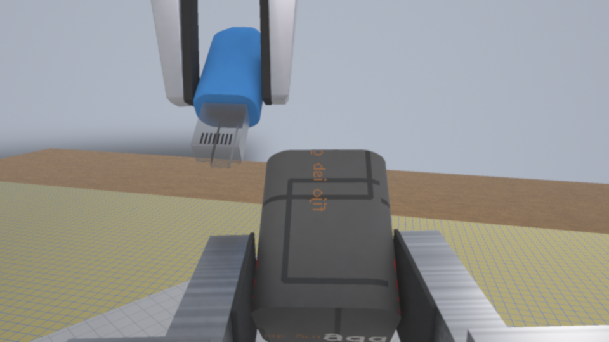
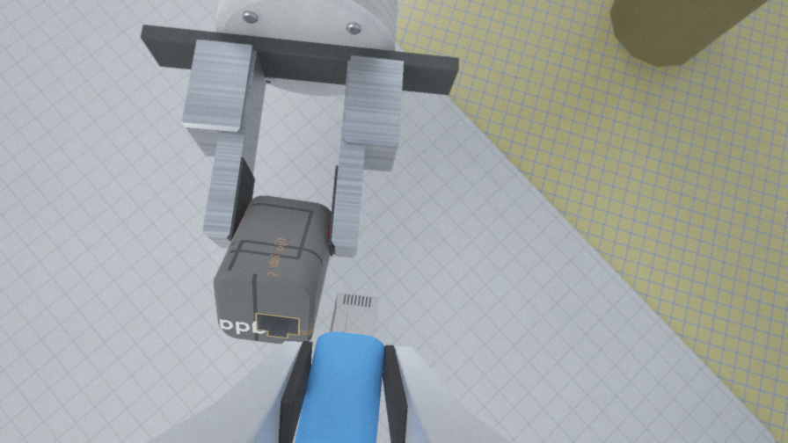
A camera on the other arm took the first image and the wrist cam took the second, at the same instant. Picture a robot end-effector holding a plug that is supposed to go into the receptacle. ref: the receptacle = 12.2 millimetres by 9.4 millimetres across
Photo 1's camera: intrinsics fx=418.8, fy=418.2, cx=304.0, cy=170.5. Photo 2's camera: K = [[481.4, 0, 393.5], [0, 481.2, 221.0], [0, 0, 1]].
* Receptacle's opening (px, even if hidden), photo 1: (311, 189)
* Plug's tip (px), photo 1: (216, 154)
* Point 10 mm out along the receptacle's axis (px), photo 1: (312, 159)
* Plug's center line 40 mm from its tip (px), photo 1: (240, 54)
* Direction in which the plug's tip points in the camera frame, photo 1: [-0.05, 0.78, -0.62]
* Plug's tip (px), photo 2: (357, 301)
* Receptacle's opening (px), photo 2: (277, 324)
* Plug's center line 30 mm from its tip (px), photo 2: (342, 401)
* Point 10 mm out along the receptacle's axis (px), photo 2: (269, 352)
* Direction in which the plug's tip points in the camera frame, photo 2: [0.06, -0.66, 0.75]
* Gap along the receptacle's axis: 0.5 mm
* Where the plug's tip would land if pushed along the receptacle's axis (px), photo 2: (357, 300)
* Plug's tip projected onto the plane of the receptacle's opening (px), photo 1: (216, 156)

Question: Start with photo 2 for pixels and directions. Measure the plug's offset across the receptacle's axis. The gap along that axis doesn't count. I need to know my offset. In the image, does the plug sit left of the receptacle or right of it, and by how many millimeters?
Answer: Right of it, 21.1 mm

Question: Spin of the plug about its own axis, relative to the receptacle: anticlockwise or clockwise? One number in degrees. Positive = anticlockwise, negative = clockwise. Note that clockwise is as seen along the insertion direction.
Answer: 3

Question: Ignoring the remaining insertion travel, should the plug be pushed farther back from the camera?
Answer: Yes.

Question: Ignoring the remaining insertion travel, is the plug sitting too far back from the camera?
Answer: No.

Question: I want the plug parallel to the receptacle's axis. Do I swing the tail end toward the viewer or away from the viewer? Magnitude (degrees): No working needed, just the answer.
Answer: Toward, 3°

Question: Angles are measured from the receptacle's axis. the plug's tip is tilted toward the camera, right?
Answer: yes
